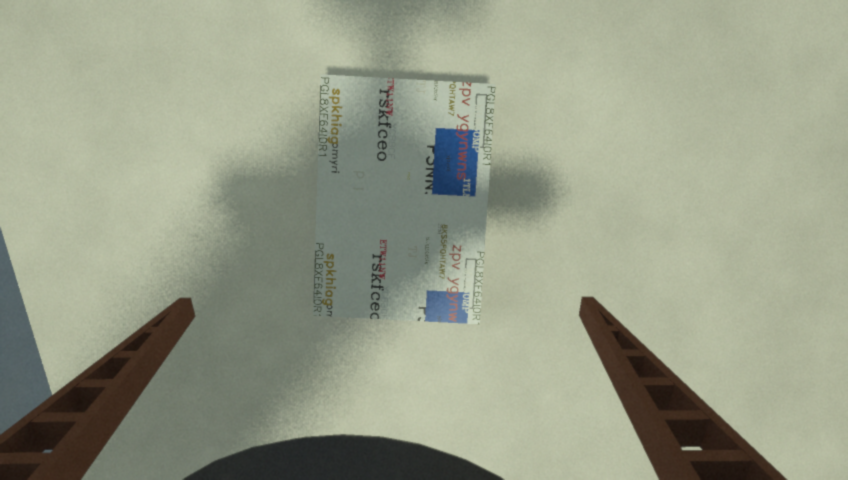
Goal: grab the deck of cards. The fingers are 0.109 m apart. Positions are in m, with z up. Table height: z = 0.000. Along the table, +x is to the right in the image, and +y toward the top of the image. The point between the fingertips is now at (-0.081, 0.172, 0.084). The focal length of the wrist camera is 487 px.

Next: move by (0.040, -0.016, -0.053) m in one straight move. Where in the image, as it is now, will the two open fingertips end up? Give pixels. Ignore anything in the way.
(359, 313) and (636, 313)

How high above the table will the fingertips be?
0.031 m

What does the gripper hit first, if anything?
Nothing

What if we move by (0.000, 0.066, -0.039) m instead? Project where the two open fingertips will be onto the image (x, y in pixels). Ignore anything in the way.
(237, 95) and (549, 94)

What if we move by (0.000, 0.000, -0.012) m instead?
(211, 297) and (567, 296)

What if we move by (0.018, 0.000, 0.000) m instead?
(257, 306) and (644, 305)

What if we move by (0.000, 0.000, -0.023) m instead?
(226, 290) and (557, 289)

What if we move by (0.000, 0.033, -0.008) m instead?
(200, 189) and (575, 189)
